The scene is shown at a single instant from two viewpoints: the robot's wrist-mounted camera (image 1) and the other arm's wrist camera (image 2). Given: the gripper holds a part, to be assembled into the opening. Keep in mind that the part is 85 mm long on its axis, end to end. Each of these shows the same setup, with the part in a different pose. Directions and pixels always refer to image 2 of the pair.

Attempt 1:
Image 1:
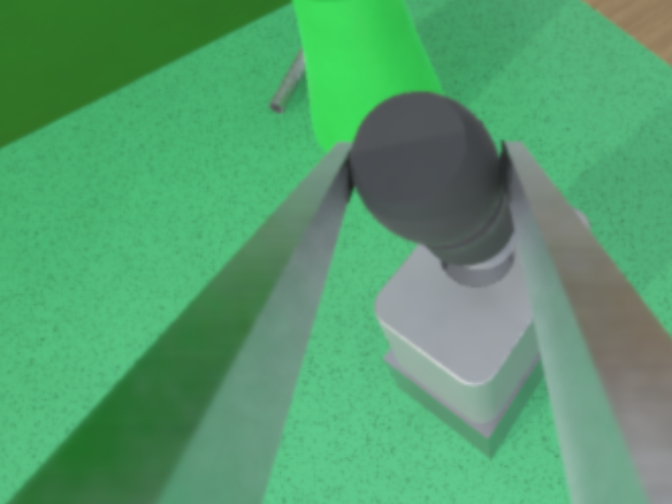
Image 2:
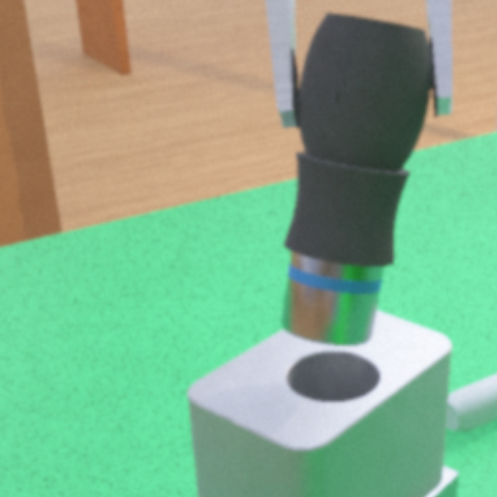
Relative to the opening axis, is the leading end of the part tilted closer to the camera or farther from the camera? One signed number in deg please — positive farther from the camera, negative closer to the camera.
-15
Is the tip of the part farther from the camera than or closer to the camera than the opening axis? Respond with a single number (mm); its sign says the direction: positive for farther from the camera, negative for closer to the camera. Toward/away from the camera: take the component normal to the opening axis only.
+0.2
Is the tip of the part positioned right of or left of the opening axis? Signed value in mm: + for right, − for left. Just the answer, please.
-1.9
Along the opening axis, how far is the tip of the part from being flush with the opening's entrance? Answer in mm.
14.4 mm

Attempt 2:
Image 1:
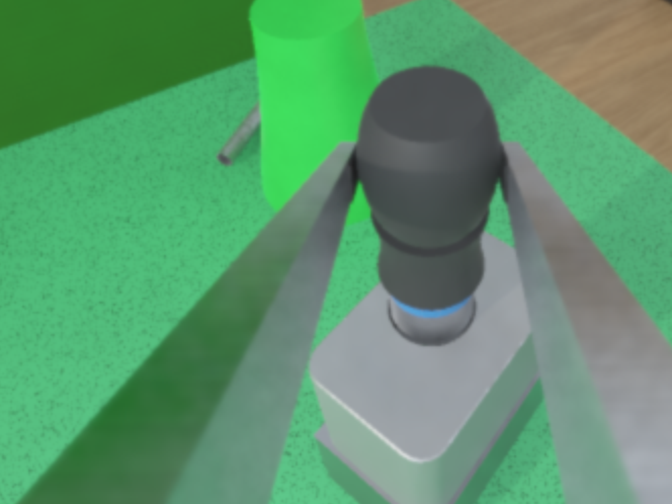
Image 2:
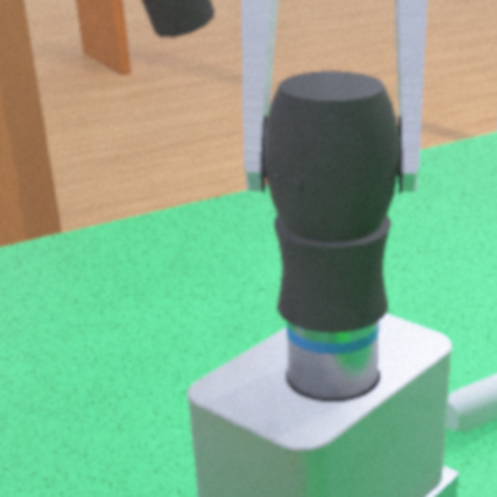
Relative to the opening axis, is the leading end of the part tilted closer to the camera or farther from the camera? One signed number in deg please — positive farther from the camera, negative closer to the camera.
0
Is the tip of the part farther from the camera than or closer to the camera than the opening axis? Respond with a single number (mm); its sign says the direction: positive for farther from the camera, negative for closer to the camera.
0.0
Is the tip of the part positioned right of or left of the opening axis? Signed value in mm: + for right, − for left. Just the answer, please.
0.0
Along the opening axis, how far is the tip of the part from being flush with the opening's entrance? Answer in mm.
0.2 mm

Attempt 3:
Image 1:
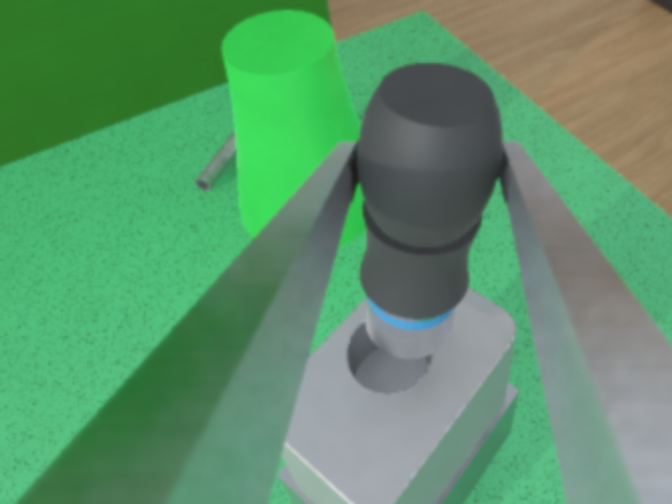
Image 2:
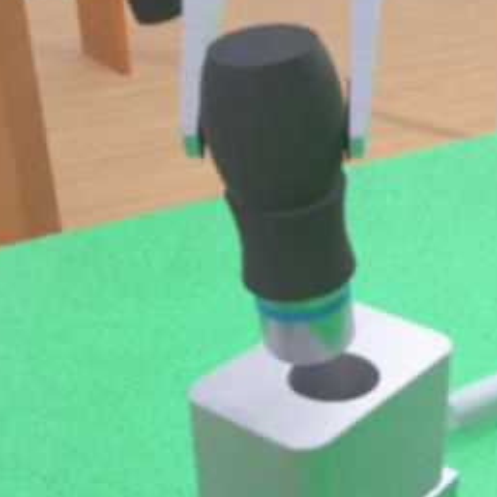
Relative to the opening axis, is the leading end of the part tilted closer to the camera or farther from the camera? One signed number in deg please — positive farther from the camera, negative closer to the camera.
+7
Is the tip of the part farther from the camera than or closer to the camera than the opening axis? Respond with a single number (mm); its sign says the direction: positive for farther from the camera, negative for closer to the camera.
-1.5
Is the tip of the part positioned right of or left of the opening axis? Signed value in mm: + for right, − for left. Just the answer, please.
-6.6
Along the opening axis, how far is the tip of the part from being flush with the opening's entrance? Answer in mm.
13.9 mm

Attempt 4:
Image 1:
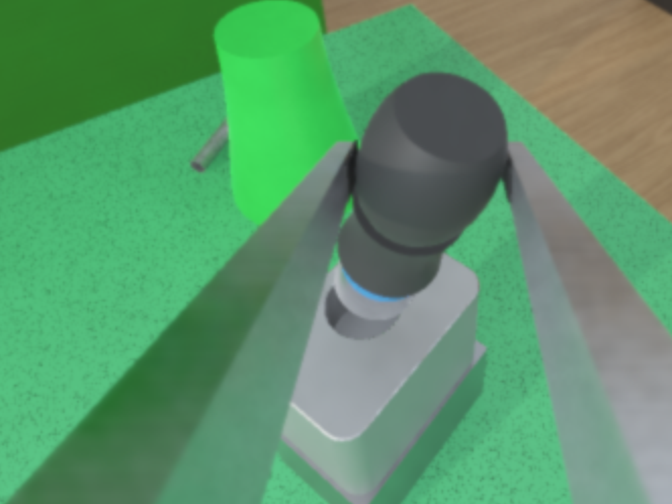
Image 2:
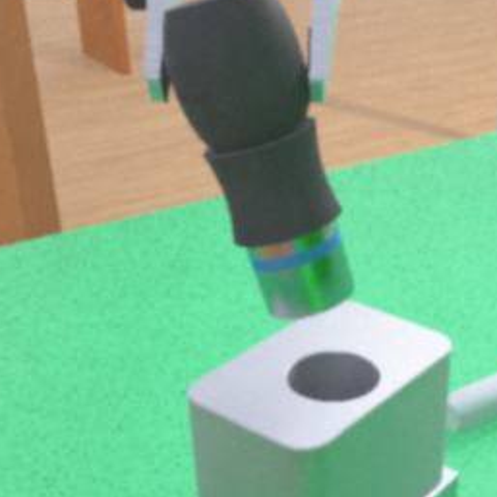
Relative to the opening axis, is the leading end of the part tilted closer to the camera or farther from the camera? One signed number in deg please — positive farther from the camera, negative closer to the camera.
-7
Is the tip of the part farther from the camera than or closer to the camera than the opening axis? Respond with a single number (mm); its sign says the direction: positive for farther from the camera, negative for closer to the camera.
+5.9
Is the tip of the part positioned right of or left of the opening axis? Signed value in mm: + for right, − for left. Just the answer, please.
-5.8
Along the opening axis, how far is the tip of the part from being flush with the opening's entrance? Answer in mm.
21.9 mm
